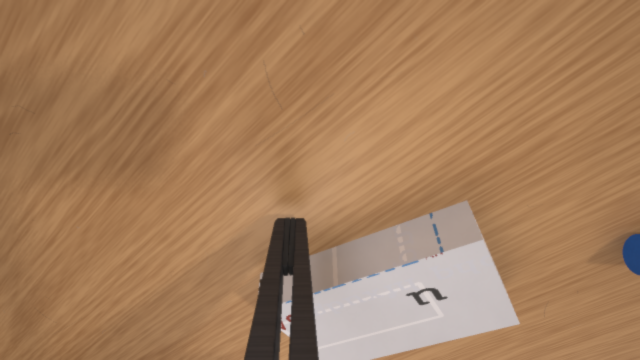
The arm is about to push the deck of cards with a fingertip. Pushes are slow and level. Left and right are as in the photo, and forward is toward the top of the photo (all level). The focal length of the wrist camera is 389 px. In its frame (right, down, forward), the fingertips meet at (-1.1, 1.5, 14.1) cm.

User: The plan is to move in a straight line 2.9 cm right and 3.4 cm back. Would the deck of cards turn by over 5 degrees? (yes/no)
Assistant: no
